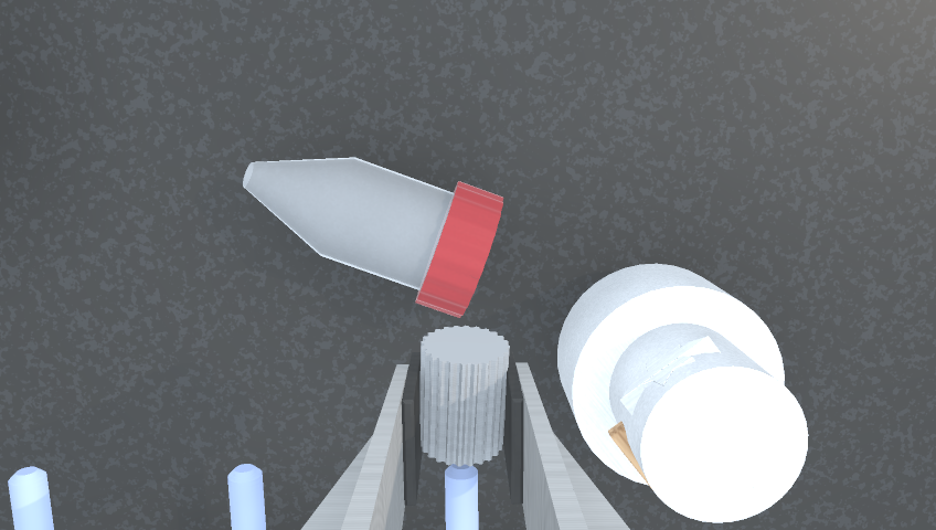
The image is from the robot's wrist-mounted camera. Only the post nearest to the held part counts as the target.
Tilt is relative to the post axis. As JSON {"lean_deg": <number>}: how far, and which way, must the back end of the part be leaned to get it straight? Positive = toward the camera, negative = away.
{"lean_deg": -9}
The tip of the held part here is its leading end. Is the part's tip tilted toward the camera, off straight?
No.
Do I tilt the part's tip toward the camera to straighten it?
Yes.
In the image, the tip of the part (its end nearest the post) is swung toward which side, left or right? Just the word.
left
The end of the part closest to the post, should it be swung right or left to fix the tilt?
It should be swung right.
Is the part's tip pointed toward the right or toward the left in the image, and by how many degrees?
Toward the left, 3°
